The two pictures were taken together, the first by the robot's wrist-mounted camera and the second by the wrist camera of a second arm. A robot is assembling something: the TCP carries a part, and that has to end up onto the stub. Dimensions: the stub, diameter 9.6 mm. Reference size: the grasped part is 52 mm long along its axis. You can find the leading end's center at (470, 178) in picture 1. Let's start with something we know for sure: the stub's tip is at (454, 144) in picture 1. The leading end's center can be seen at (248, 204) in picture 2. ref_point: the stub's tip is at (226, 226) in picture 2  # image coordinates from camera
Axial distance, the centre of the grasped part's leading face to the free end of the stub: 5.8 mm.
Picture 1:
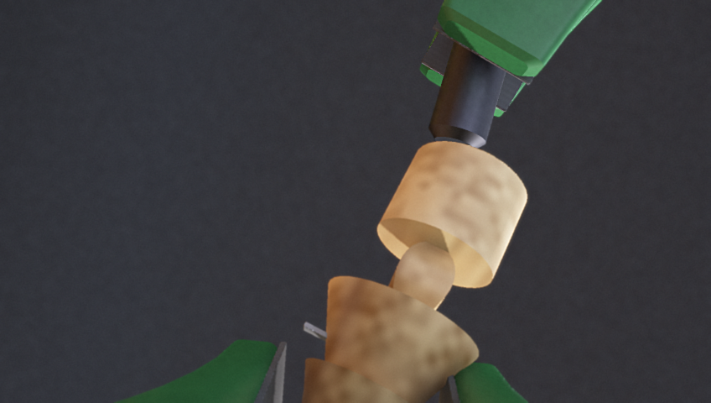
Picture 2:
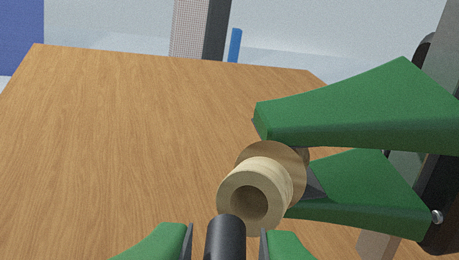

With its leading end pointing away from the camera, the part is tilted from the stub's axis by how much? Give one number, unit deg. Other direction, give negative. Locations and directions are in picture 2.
-12
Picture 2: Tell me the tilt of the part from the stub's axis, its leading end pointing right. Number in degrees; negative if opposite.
-15
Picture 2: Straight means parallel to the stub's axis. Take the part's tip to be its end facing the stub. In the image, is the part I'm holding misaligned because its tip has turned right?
No
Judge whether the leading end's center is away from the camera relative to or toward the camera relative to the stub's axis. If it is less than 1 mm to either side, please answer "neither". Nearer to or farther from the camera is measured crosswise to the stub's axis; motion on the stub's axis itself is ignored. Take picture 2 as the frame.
Toward
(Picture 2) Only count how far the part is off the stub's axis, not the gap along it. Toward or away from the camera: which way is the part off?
Toward the camera
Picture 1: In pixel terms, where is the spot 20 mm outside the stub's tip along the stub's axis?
(420, 262)
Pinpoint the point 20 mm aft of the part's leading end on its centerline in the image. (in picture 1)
(416, 288)
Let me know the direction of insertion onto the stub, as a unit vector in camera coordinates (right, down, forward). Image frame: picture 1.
[0.29, -0.95, 0.14]
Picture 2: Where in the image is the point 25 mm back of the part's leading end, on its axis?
(269, 177)
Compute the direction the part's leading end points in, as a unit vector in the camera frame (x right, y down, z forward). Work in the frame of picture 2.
[-0.29, 0.18, -0.94]
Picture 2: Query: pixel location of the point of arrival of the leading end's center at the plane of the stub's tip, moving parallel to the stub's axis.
(249, 216)
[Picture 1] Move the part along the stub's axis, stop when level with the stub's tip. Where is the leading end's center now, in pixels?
(480, 143)
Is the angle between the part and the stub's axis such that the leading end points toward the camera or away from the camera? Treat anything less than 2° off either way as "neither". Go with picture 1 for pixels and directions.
Away
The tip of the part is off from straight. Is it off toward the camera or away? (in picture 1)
away
